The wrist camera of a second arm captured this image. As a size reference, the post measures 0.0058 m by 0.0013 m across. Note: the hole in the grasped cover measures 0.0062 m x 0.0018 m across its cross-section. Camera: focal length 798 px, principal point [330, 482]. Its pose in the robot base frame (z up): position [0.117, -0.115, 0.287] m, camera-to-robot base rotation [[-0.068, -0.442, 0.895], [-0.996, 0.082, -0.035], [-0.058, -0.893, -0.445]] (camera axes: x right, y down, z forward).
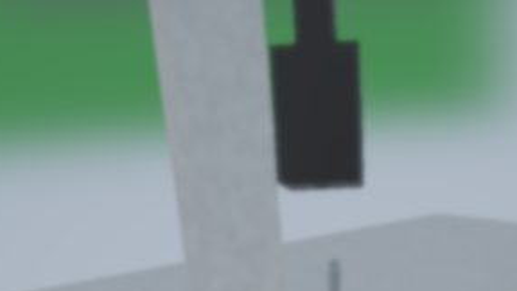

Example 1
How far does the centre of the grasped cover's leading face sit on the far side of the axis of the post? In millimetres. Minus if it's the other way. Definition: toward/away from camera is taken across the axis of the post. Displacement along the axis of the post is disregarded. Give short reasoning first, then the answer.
Leading end at [323, 186], post at [334, 263]
Gap along the axis ≈ 8.1 mm
Pushed straight on, it lands at [324, 257]
Its miss has a component of 6.5 px farther from the camera
Scale that way ≈ 1.57 px/mm
Offset = 6.5 / 1.57 = 4.1 mm
Answer: 4.1
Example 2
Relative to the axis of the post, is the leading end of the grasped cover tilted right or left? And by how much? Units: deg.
2° right
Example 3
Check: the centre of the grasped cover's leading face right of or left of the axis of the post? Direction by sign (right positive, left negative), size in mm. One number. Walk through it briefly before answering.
Leading end at [323, 186], post at [334, 263]
Gap along the axis ≈ 8.1 mm
Pushed straight on, it lands at [324, 257]
Its miss has a component of 9.4 px left
Scale that way ≈ 8.32 px/mm
Offset = 9.4 / 8.32 = 1.1 mm
Answer: -1.1
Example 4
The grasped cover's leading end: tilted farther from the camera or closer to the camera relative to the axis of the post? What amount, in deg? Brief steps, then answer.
If it were straight, the grasped cover would be seen about 84° from end-on
It's seen about 94° from end-on
Its back end leans 94 - 84 = 10° farther from the camera, so its leading end points closer to the camera
Answer: 10° closer
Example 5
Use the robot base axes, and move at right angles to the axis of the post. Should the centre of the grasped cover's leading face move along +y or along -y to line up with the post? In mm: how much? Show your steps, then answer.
Move right ≈ 1.1 mm, along [-0.06, -1.00, -0.04]
Move farther from the camera ≈ -4.1 mm, along [1.00, -0.06, -0.01]
y: 1.1 × -1.0 + -4.1 × -0.06 = -0.9 mm
Answer: 0.9 mm -y
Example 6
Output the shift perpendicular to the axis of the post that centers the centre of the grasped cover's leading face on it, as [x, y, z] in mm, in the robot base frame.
[-4.2, -0.9, 0.0]
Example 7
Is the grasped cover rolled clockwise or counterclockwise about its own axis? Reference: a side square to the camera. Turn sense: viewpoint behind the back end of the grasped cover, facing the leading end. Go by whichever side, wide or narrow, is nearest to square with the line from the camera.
Clockwise
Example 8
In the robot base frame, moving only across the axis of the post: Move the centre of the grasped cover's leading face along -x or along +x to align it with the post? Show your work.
Move right ≈ 1.1 mm, along [-0.06, -1.00, -0.04]
Move farther from the camera ≈ -4.1 mm, along [1.00, -0.06, -0.01]
x: 1.1 × -0.06 + -4.1 × 1.0 = -4.2 mm
Answer: -x
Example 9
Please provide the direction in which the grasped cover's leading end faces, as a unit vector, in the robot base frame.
[-0.17, 0.03, -0.99]
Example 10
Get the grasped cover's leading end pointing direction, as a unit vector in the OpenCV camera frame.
[0.04, 0.96, 0.29]
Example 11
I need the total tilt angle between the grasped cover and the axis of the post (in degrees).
9
